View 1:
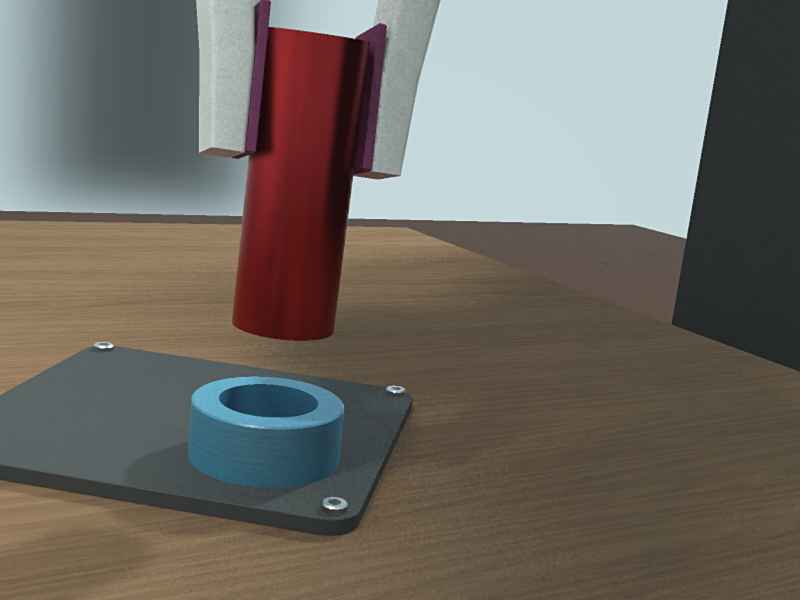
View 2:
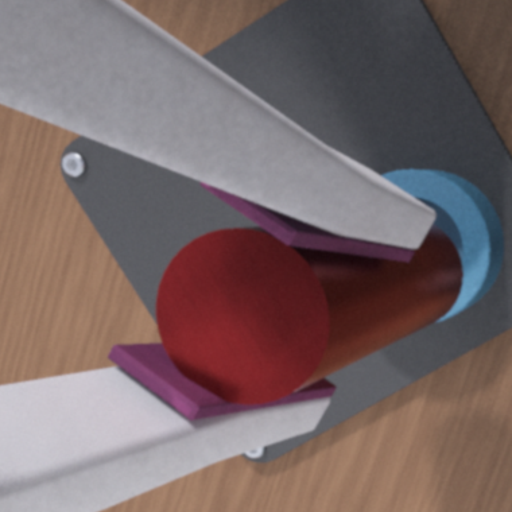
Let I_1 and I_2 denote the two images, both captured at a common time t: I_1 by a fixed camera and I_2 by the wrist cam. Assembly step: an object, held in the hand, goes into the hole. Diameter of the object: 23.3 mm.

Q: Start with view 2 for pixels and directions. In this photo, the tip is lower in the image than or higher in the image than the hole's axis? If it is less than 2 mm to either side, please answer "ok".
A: Lower

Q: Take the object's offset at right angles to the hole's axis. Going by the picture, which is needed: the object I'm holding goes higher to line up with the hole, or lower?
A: higher

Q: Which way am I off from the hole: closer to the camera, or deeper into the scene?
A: Closer to the camera.

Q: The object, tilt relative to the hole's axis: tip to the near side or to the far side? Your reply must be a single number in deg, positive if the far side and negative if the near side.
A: 1

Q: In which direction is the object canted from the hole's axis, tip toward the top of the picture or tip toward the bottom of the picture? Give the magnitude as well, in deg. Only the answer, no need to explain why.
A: Down, 1°

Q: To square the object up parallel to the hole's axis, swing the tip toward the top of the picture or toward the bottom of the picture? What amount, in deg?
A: Up, 1°
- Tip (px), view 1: [283, 326]
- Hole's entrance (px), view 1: [268, 400]
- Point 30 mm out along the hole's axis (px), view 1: [278, 277]
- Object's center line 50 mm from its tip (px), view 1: [308, 104]
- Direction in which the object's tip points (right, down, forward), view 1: [-0.13, 0.97, 0.21]
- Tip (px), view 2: [408, 273]
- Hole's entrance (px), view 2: [413, 248]
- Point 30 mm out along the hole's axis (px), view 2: [361, 261]
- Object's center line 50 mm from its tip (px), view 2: [295, 303]
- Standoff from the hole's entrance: 20.2 mm
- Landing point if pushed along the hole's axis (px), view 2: [438, 263]
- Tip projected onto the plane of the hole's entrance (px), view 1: [276, 409]
